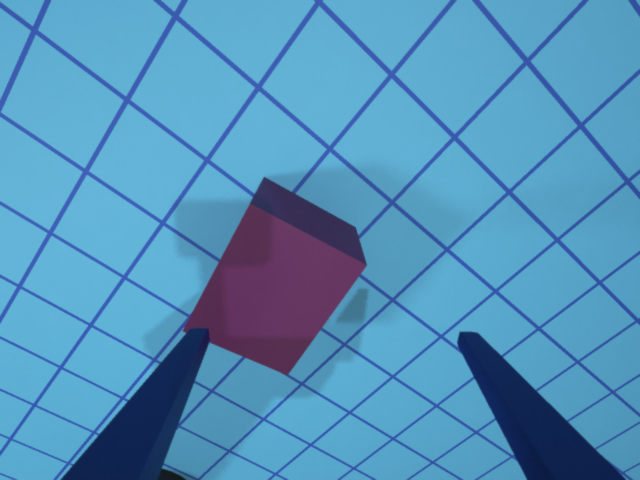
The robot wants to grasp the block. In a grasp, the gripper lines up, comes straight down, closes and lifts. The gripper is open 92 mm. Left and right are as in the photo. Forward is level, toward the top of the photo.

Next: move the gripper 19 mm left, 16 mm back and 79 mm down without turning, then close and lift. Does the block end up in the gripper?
No

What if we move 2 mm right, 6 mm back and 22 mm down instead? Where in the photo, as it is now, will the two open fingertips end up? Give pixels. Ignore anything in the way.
[229, 311] and [441, 315]

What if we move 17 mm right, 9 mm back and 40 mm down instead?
[269, 294] and [458, 298]
